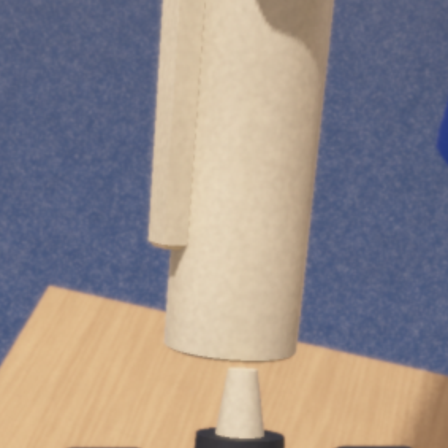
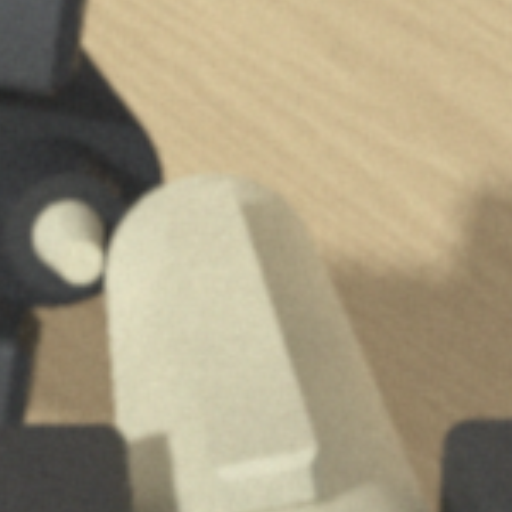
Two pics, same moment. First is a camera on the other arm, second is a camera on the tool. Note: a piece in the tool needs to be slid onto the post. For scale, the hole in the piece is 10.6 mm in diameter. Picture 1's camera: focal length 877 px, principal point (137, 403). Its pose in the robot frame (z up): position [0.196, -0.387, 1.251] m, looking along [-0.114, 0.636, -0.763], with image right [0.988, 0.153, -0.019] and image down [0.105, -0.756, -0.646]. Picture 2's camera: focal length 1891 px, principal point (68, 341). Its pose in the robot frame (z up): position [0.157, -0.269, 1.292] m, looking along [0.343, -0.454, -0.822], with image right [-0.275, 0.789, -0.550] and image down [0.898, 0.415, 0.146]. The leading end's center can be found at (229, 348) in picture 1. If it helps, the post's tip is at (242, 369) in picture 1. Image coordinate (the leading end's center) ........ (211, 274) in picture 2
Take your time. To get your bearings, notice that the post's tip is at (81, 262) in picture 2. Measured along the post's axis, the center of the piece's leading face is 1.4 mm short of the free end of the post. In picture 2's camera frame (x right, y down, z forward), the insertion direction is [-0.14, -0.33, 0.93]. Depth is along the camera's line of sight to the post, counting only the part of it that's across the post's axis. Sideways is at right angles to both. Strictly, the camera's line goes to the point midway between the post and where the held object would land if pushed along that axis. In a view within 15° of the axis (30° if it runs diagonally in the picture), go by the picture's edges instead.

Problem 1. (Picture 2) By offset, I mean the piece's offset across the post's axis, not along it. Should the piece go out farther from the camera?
No
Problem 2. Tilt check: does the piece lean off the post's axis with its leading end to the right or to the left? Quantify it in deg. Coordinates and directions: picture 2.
7 degrees right
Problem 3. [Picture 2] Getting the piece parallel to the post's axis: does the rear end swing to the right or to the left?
Right
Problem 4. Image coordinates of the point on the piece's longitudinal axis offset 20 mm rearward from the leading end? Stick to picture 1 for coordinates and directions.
(246, 156)
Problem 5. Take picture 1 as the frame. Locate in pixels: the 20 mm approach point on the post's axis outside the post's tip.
(252, 160)
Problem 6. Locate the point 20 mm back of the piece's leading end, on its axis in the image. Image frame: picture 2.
(238, 384)
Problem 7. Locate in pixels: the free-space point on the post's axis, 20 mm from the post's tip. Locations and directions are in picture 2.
(132, 366)
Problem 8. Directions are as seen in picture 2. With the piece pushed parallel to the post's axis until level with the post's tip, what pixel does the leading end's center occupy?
(207, 268)
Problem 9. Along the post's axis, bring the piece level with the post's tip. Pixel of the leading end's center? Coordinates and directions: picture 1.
(229, 361)
